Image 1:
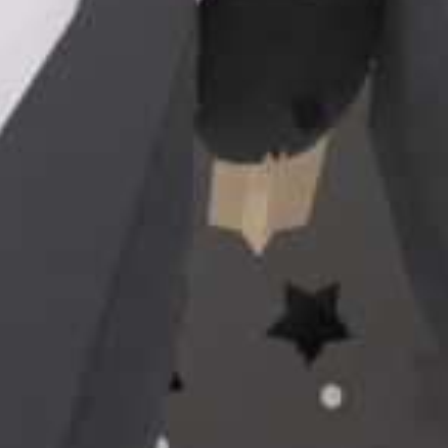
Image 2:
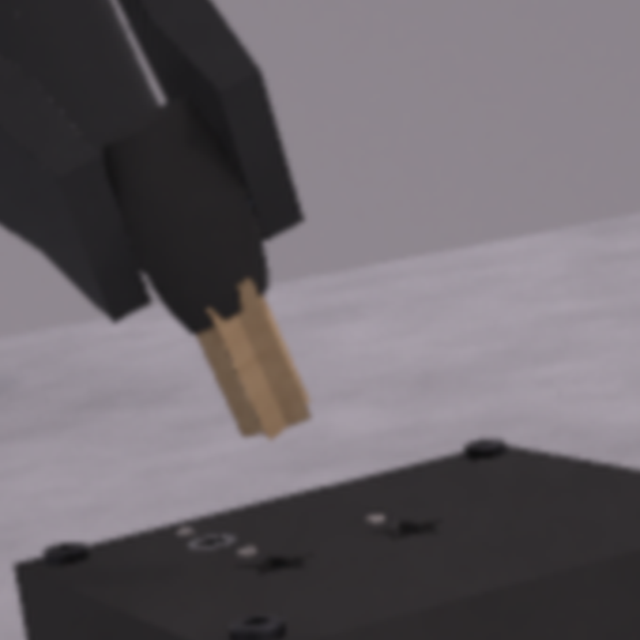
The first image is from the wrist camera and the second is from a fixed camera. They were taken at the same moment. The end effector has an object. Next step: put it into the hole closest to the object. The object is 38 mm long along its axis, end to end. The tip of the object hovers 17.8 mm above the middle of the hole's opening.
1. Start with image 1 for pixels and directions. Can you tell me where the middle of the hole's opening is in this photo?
(310, 320)
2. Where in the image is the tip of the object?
(256, 211)
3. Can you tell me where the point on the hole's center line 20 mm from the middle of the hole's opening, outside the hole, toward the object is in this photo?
(267, 260)
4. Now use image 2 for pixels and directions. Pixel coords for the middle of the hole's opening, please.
(277, 563)
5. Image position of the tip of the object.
(280, 423)
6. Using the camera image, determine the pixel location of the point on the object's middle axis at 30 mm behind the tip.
(175, 190)
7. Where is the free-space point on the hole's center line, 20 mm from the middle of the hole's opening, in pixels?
(254, 400)
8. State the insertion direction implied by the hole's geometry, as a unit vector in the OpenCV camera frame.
[0.16, 0.95, 0.26]
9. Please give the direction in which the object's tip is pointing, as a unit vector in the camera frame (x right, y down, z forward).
[0.43, 0.82, 0.39]
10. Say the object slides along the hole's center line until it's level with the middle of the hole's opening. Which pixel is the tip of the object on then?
(300, 570)
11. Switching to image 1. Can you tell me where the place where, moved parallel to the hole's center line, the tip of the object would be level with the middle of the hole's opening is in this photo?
(294, 269)
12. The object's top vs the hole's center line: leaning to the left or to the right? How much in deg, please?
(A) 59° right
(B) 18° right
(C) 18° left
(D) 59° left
B
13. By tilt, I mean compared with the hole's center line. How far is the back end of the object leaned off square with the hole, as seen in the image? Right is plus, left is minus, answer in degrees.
18°
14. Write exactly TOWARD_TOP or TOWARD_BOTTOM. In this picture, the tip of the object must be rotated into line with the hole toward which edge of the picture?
TOWARD_TOP
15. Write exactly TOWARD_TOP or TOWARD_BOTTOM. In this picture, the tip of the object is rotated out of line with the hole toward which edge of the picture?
TOWARD_BOTTOM
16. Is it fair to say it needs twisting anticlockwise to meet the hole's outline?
No
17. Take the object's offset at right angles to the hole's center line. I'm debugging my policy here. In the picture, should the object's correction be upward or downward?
Downward
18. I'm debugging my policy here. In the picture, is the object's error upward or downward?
Upward
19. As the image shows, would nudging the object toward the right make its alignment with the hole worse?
No
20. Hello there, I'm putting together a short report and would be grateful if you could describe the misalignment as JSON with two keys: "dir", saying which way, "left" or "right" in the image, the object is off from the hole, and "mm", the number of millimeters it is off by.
{"dir": "left", "mm": 1}
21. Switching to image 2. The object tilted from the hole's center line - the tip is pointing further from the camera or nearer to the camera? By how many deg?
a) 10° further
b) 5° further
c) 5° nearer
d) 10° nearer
a
